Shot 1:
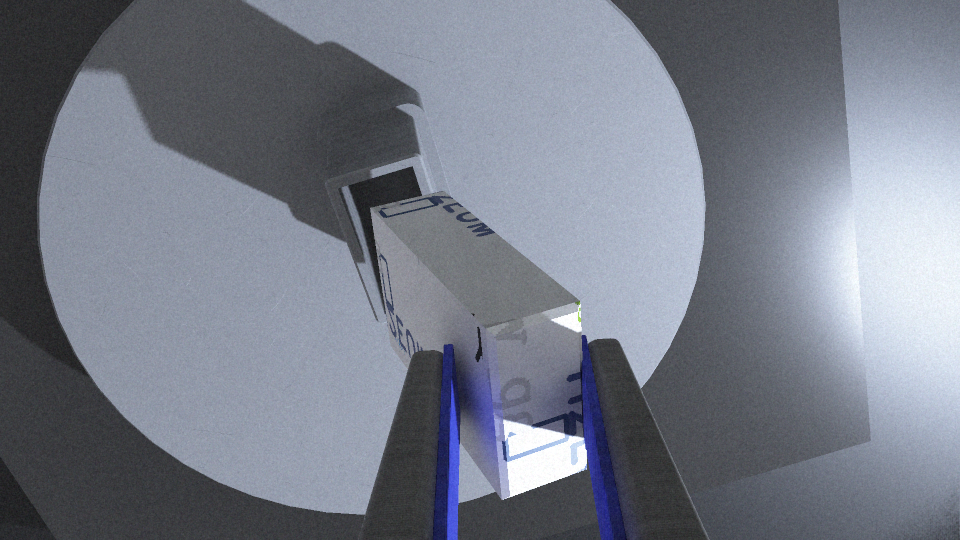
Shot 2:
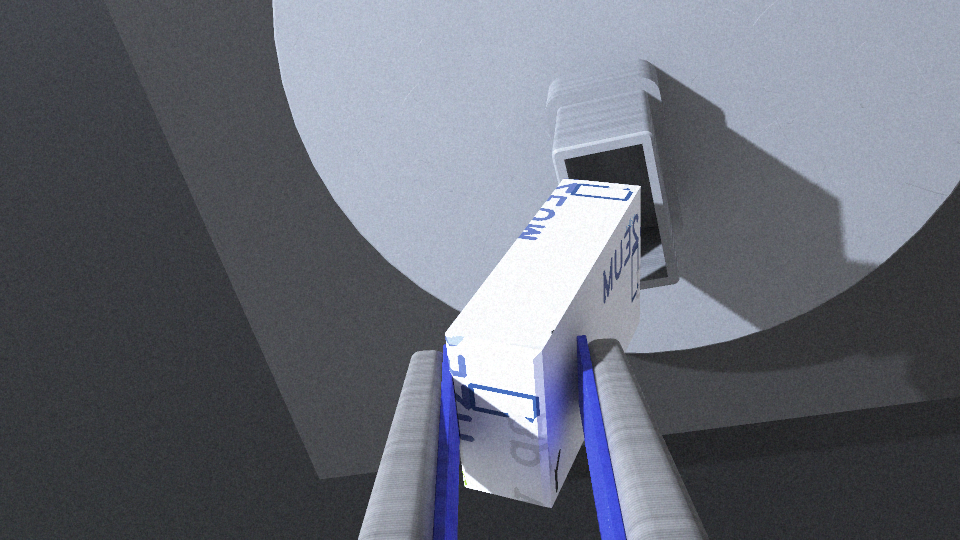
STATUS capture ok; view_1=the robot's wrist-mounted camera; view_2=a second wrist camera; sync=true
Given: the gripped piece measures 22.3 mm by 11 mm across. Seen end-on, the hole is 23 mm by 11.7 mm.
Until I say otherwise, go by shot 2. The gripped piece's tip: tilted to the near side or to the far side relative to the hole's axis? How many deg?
2° to the near side

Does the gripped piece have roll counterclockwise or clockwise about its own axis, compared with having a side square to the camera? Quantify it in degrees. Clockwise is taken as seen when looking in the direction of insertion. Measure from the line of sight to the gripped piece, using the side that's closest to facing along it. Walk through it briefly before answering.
Across its tip, its midline runs from [573, 245] to [636, 253]
Square to the camera, that would run from [576, 232] to [632, 265]
So it's rolled about 27° counterclockwise
So: 27° counterclockwise

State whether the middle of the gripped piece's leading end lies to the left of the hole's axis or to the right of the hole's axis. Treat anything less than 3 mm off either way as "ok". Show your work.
Tip at [604, 249], hole at [617, 219]
Gap along the axis ≈ 9.5 mm
Pushed straight in, it lands at [604, 220]
Its miss has a component of 13.3 px left
Scale that way ≈ 6.55 px/mm
Offset = 13.3 / 6.55 = 2.0 mm
So: ok

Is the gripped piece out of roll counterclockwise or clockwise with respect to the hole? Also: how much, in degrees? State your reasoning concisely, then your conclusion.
Across its tip, its midline runs from [573, 245] to [636, 253]
Matched to the hole, that would run from [573, 250] to [635, 248]
So it's rolled about 11° clockwise
So: 11° clockwise

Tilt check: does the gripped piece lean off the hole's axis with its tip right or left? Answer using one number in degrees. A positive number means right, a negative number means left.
17
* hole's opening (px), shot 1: [398, 243]
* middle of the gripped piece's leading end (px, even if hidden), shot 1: [414, 268]
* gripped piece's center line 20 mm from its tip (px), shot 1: [467, 325]
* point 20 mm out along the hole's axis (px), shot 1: [404, 305]
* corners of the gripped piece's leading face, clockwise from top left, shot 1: [374, 210], [437, 195], [451, 321], [393, 337]
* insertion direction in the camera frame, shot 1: [-0.12, -0.45, 0.88]
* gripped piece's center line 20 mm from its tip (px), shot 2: [559, 324]
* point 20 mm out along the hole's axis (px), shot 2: [619, 285]
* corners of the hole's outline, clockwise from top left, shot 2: [564, 159], [642, 143], [668, 276], [594, 289]
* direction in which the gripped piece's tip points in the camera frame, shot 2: [0.39, -0.50, 0.77]
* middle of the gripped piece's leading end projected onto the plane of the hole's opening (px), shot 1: [411, 241]
